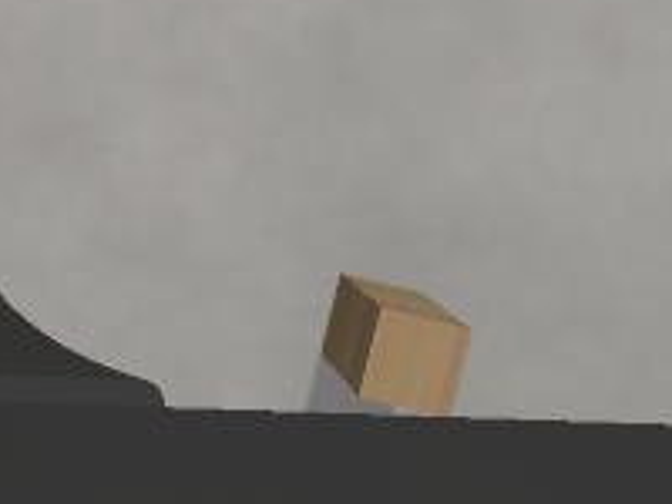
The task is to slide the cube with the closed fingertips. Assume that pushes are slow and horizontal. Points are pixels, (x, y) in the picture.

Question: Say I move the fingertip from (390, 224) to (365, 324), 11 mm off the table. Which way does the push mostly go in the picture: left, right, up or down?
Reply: down

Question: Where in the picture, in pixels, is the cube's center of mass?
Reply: (392, 342)

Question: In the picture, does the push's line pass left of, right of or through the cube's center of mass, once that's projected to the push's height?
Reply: Left of it

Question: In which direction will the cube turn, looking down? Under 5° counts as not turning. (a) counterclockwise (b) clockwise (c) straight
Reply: a
